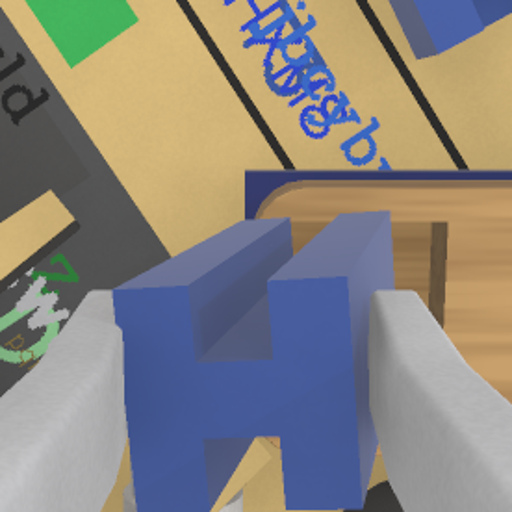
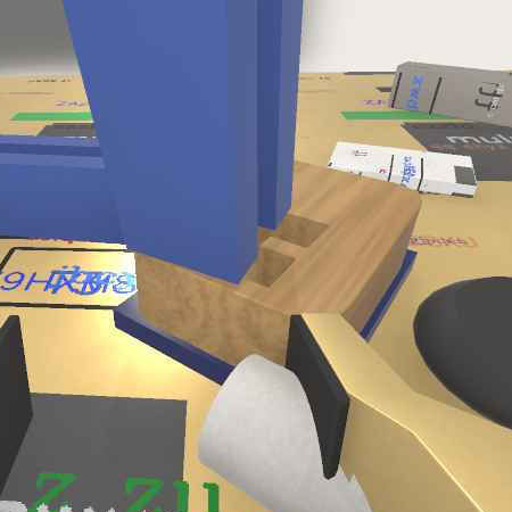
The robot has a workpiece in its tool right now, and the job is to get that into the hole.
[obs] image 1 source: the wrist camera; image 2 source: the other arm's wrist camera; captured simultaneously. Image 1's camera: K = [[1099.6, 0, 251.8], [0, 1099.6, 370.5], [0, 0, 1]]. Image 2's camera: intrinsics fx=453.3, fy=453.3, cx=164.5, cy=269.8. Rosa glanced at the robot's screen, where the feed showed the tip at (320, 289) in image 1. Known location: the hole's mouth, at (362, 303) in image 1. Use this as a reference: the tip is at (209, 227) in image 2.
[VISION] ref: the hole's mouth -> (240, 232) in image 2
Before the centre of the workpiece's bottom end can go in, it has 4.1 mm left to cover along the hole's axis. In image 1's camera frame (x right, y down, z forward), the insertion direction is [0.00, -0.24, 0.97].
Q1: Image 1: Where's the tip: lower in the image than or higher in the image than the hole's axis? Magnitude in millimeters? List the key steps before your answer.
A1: Tip at (320, 289), hole at (362, 303)
Gap along the axis ≈ 4.1 mm
Pushed straight in, it lands at (319, 285)
Its miss has a component of 18.0 px toward the top of the picture
Scale that way ≈ 5.18 px/mm
Offset = 18.0 / 5.18 = 3.5 mm
Final answer: Higher, 3.5 mm
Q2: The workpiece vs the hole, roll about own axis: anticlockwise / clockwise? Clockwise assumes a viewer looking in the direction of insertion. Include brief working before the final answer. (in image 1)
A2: Across its tip, its midline runs from (248, 293) to (394, 285)
Matched to the hole, that would run from (247, 287) to (394, 291)
So it's rolled about 5° anticlockwise
Final answer: Anticlockwise
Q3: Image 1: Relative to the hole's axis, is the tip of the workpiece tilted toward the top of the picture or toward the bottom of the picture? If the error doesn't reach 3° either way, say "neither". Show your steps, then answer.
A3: Tip at (320, 289)
50 mm back along its center line: (278, 345)
If it were straight, that would be at (341, 348)
The difference has a component of 1.2 px toward the top of the picture
At about 6.83 px/mm, that's 1.2 / 6.83 = 0.2 mm
Its rear end leans asin(0.2 / 50) = 0° that way
Final answer: neither
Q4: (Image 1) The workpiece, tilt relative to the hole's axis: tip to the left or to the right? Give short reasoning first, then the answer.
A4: Tip at (320, 289)
50 mm back along its center line: (278, 345)
If it were straight, that would be at (341, 348)
The difference has a component of 62.9 px to the left
At about 7.0 px/mm, that's 62.9 / 7.0 = 9.0 mm
Its rear end leans asin(9.0 / 50) = 10° that way, so its tip points to the right
Final answer: Right
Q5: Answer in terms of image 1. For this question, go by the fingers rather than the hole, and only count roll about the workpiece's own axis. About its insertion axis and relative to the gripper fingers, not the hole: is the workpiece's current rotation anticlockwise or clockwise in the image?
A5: anticlockwise
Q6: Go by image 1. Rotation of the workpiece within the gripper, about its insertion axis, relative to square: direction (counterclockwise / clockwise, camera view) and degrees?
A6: counterclockwise, 5°
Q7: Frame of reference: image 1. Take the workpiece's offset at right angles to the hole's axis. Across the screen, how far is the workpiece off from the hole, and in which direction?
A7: 8.4 mm to the left
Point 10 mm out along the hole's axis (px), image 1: (367, 313)
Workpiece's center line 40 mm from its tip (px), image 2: (192, 40)
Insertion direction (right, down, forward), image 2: [0.03, 0.82, 0.57]
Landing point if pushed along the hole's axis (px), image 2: (209, 243)
